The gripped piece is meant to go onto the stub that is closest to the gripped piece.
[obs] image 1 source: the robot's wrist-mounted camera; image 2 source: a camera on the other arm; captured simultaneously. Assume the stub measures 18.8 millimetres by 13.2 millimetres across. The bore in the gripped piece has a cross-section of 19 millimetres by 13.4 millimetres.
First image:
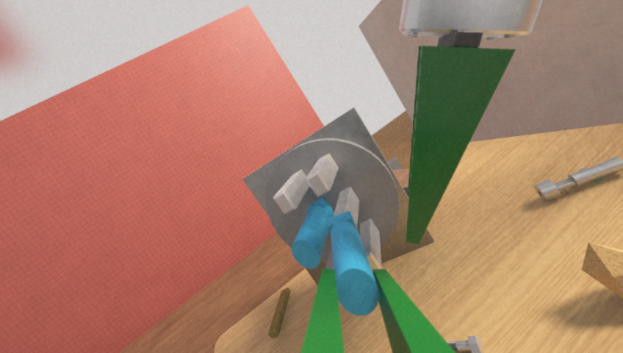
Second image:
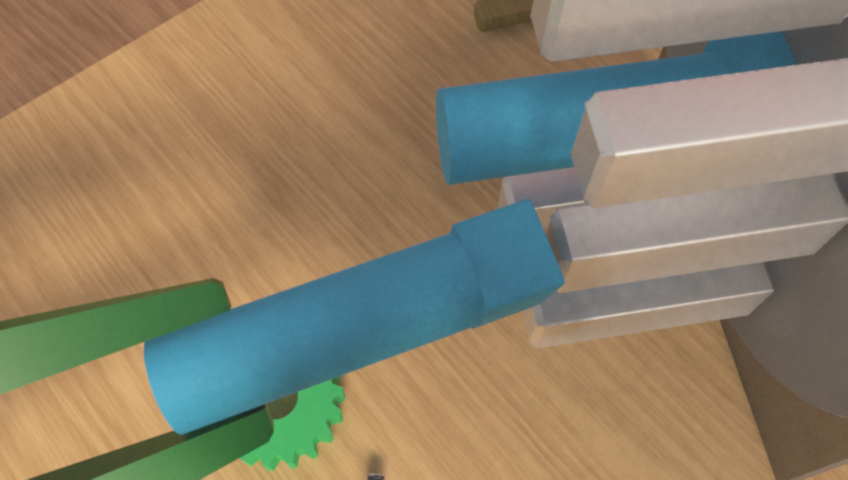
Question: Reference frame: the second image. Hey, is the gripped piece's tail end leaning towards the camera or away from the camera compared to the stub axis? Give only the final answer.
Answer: towards

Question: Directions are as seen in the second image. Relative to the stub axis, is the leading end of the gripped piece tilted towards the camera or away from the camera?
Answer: away

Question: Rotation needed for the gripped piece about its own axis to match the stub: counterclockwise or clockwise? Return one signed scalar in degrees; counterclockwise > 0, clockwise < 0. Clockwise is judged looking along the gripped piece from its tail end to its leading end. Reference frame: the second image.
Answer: 12

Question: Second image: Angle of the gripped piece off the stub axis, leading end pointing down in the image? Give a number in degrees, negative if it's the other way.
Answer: -11

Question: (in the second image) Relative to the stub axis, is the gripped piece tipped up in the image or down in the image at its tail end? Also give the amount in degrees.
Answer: 11 deg down

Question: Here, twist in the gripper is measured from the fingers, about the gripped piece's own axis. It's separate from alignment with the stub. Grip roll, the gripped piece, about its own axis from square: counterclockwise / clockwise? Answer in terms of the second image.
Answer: counterclockwise

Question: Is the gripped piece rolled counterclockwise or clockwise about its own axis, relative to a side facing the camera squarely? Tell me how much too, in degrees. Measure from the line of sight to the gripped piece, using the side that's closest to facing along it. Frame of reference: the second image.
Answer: 9 deg counterclockwise
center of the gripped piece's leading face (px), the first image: (343, 228)
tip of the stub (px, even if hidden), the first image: (344, 225)
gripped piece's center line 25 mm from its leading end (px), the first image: (346, 241)
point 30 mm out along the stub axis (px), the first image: (340, 245)
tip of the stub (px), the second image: (550, 253)
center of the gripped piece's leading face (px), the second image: (535, 253)
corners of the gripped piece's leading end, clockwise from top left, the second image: (529, 196), (566, 282), (539, 305), (508, 229)
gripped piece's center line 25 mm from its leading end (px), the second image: (432, 290)
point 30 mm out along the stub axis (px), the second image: (420, 272)
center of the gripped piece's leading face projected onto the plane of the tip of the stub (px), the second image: (550, 251)
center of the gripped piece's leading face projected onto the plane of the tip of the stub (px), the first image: (343, 226)

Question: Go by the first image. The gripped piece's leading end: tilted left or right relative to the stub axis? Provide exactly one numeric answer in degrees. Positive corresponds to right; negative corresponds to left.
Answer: -9

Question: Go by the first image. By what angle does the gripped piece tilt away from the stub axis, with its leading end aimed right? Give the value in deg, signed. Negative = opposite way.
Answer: -9
